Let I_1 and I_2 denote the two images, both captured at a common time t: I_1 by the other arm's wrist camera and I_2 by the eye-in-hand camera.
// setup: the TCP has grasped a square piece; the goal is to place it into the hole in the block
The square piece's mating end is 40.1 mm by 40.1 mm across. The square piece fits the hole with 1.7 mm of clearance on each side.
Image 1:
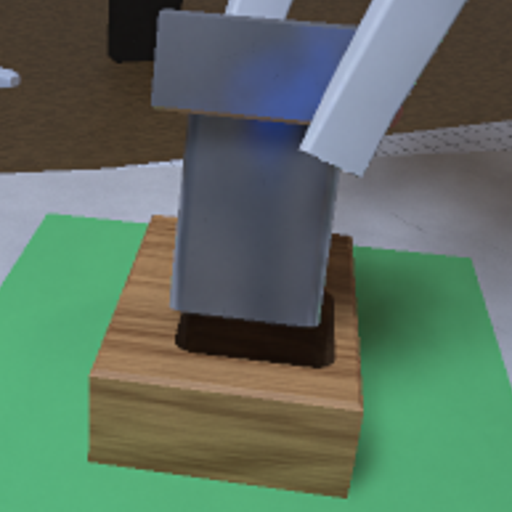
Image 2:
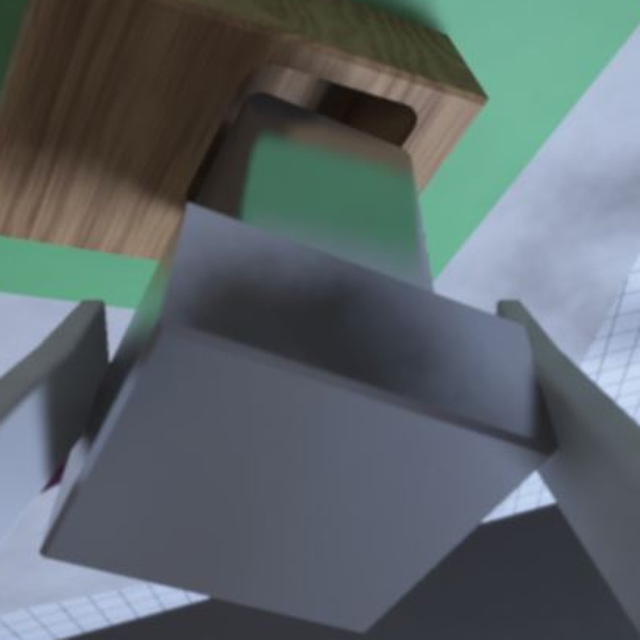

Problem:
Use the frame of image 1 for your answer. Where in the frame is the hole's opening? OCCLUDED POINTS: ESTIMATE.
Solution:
(257, 318)
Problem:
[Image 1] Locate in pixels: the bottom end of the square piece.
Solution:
(244, 301)
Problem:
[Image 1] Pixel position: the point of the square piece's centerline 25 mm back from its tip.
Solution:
(255, 215)
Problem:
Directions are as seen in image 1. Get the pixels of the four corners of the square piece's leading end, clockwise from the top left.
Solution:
(184, 277), (310, 292), (316, 330), (170, 311)
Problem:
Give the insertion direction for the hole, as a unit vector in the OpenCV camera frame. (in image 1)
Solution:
[-0.04, 0.88, 0.48]
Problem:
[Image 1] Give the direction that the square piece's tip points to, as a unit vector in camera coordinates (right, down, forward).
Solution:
[-0.09, 0.97, 0.25]
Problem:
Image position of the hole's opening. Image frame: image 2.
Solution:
(301, 159)
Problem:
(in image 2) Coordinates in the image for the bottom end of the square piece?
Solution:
(298, 187)
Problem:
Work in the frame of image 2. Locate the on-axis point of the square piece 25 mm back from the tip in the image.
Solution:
(294, 262)
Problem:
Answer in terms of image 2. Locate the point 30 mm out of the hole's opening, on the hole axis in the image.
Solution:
(331, 256)
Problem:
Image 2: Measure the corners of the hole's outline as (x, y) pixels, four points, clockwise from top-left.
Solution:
(253, 58), (427, 110), (339, 239), (178, 208)
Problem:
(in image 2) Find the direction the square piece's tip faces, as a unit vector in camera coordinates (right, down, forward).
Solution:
[0.00, -0.54, 0.84]
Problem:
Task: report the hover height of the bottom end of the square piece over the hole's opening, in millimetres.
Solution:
5 mm
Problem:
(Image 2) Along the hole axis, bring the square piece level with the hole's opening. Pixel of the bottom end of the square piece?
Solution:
(294, 172)
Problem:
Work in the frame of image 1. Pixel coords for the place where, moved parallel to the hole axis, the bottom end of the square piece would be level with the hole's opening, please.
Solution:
(243, 316)
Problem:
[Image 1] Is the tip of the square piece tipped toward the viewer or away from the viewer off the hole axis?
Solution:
toward
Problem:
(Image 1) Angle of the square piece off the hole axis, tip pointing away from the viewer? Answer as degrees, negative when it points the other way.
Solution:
-14.6
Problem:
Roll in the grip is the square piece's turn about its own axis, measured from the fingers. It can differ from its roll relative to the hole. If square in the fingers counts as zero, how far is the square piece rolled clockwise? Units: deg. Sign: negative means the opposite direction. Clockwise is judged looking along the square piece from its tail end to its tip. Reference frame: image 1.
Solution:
25.9
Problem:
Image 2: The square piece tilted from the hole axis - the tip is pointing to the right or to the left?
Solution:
right
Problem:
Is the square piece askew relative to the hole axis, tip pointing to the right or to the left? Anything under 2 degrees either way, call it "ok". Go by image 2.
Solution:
right
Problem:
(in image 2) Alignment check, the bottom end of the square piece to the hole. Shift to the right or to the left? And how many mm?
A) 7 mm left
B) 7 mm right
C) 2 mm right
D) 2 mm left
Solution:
C
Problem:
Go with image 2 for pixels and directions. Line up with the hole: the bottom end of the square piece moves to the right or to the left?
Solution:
right
